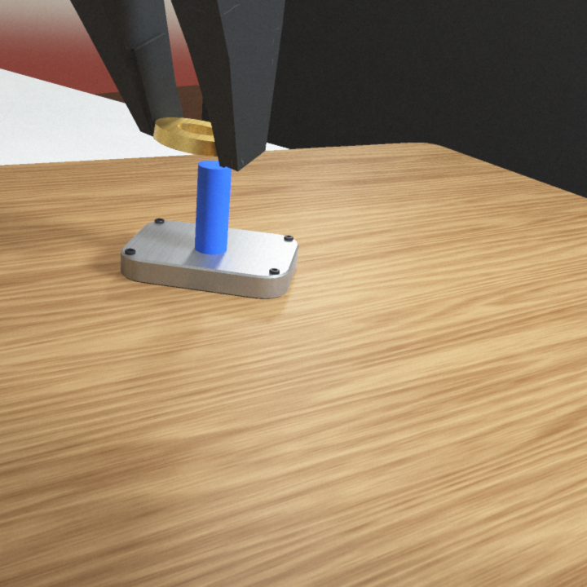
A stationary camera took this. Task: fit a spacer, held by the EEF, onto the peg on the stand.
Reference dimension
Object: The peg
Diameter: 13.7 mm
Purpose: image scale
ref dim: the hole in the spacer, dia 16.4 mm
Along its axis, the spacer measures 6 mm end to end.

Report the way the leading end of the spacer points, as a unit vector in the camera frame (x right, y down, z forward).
[-0.20, 0.90, 0.39]

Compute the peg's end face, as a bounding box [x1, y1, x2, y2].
[198, 160, 231, 169]

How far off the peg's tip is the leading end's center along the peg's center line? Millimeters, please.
10.9 mm

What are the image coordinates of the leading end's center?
(197, 144)

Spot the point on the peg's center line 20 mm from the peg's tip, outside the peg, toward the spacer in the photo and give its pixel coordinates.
(217, 115)

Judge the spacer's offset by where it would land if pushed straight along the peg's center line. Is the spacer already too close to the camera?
Yes

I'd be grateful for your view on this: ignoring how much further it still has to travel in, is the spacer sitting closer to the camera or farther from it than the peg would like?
closer

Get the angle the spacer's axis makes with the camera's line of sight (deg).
76.4°

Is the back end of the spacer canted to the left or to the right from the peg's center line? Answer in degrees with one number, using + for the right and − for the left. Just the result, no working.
+6.2

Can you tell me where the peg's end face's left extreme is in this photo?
(198, 163)

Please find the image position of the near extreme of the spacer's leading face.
(196, 154)
